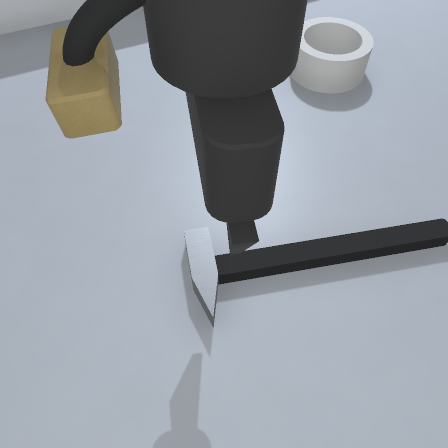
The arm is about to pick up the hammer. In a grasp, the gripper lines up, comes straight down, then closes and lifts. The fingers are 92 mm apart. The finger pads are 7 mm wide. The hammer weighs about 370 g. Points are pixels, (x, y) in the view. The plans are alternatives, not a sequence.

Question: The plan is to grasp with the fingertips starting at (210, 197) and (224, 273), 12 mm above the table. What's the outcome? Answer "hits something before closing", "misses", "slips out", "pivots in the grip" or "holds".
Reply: hits something before closing

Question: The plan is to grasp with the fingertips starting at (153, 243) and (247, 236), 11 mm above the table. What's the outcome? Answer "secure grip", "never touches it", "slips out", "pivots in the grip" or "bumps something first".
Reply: secure grip

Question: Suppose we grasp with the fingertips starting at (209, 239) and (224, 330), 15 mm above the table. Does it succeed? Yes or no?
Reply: No

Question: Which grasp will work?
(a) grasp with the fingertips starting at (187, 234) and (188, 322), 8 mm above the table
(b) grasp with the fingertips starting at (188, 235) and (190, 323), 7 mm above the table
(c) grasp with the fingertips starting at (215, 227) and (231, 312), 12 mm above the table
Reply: (c)
